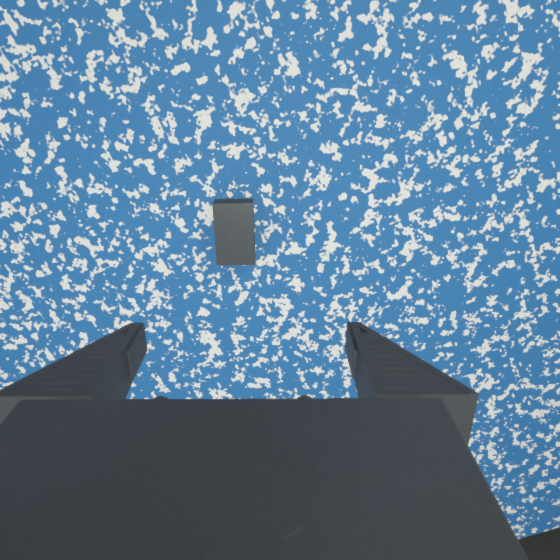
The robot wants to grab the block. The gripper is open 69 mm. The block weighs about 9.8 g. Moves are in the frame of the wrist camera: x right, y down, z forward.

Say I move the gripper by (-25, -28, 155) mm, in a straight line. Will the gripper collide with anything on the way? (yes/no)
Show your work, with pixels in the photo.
Path of the gripper's tip: (246, 336) to (226, 267)
Height above the table: 137 mm to -17 mm
After 142 mm, a finger hits the table at (281, 263).
Answer: yes
